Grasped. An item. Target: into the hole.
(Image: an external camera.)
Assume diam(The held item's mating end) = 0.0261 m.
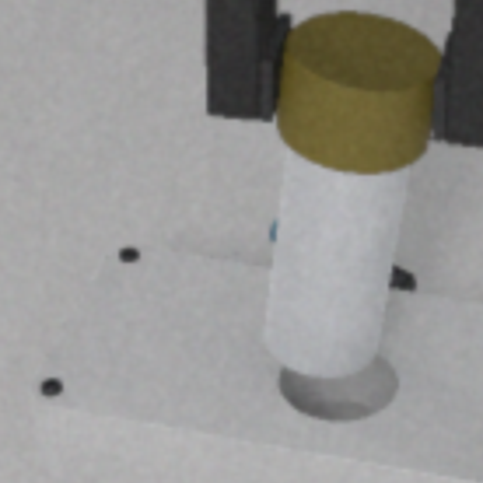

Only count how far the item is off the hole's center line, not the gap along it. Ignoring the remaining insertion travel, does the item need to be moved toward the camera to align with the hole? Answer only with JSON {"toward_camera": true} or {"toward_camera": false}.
{"toward_camera": true}
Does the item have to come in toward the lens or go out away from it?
in
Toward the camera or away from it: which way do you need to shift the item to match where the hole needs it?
Toward
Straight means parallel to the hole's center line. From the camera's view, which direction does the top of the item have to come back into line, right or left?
Left
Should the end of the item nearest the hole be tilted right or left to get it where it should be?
right
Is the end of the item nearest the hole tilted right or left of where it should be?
left
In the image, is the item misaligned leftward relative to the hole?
Yes
